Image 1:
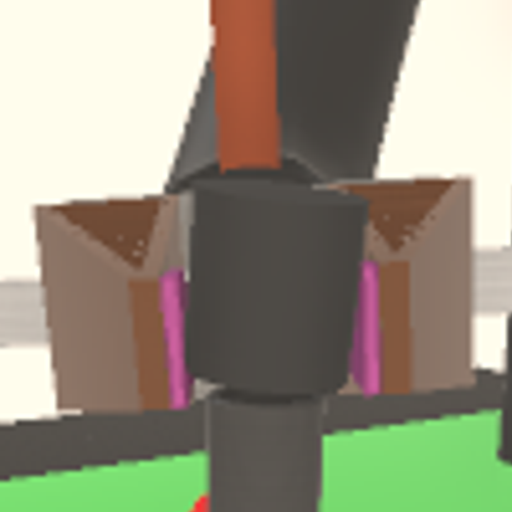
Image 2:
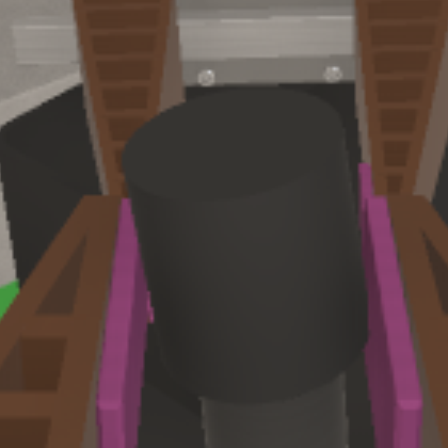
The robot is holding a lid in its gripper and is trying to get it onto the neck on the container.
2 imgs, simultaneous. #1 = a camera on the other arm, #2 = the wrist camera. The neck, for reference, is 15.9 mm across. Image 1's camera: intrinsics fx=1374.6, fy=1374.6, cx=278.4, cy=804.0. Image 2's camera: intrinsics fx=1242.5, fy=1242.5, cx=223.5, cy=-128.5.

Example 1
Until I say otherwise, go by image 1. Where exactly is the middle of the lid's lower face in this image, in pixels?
[265, 374]

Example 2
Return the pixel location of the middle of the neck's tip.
[264, 395]

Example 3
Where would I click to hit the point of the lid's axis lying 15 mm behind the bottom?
[275, 256]

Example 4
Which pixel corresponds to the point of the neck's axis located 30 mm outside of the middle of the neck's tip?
[267, 146]

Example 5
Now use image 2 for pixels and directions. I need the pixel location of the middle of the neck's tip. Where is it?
[267, 331]

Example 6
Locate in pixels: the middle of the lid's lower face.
[265, 331]

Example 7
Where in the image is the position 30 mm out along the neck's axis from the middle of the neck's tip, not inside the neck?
[246, 87]

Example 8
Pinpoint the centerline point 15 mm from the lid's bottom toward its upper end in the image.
[243, 207]

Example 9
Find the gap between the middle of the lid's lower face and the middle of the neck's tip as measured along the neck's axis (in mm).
2.2

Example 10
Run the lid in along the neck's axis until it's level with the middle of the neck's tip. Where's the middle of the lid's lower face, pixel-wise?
[267, 349]

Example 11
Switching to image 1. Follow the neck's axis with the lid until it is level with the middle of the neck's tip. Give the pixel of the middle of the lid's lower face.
[265, 391]

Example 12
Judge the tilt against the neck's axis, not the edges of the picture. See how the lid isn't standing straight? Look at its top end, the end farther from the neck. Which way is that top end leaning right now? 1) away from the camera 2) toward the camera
2

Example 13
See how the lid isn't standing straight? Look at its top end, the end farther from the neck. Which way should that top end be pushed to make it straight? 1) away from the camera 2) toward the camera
1

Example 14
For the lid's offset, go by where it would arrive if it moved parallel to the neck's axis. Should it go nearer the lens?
Yes

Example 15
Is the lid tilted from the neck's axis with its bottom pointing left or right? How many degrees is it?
5° left

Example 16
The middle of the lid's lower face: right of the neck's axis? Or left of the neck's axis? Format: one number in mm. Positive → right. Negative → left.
0.0
